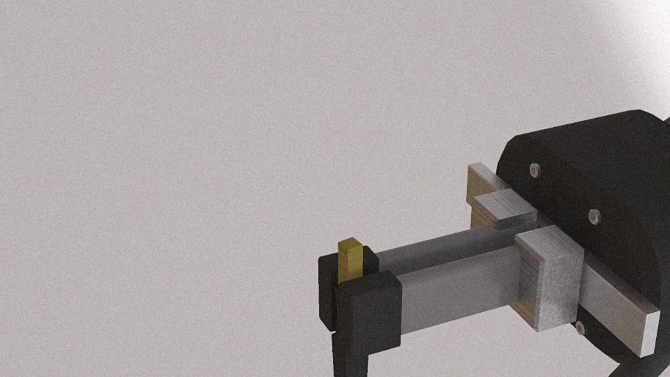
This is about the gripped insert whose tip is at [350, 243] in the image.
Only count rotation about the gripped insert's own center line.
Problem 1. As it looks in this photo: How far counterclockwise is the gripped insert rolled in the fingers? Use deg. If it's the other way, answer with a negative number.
8.8
